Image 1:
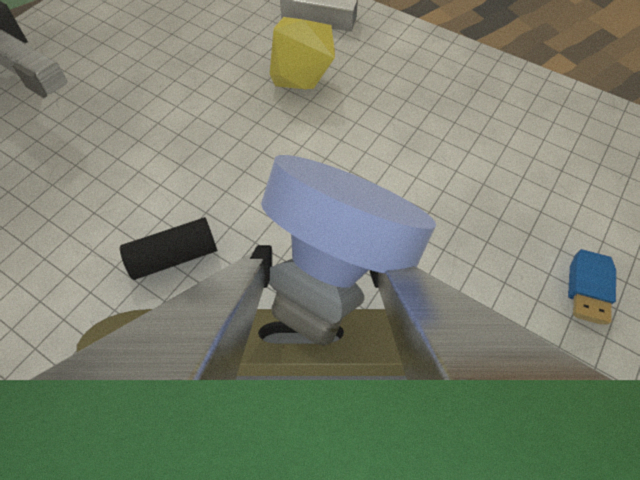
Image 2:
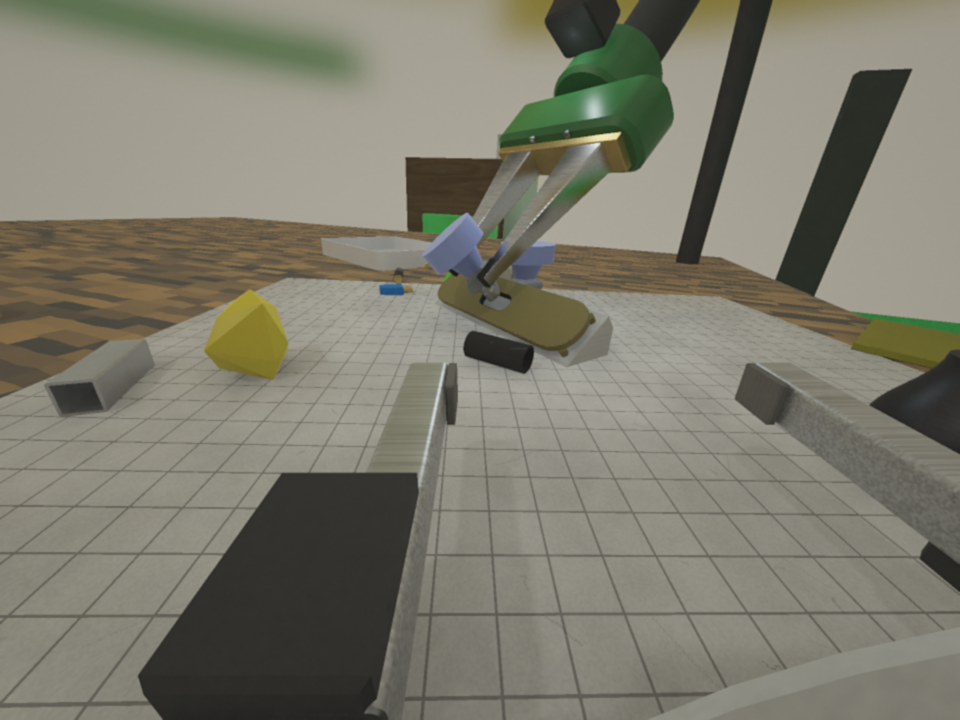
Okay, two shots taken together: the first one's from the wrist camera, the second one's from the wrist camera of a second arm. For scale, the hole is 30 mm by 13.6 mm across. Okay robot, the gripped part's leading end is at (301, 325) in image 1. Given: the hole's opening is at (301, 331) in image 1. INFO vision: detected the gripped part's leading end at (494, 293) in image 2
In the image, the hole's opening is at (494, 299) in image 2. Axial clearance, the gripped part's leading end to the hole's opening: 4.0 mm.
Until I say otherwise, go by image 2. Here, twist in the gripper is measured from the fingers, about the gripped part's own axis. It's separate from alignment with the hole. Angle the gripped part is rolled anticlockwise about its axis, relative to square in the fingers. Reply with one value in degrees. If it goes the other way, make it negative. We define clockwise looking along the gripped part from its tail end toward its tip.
-30
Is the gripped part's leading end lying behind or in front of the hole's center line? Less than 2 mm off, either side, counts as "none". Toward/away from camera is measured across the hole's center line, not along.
none
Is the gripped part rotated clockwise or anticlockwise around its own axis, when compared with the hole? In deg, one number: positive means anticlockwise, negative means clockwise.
-29
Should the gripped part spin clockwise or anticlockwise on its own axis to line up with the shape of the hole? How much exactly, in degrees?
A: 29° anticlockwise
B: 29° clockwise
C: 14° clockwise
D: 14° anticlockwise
A
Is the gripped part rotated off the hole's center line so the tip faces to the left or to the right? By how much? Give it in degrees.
6° right
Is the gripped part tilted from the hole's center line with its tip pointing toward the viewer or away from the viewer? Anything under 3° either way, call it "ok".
toward
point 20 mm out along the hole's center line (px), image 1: (300, 283)
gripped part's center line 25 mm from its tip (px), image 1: (323, 266)
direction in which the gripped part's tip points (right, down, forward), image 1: [-0.33, 0.88, 0.34]
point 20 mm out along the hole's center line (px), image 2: (481, 280)
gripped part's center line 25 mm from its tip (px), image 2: (472, 267)
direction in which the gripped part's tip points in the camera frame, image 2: [0.64, 0.67, 0.38]
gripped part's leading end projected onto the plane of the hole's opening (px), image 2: (496, 297)
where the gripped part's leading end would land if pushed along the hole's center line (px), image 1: (301, 335)
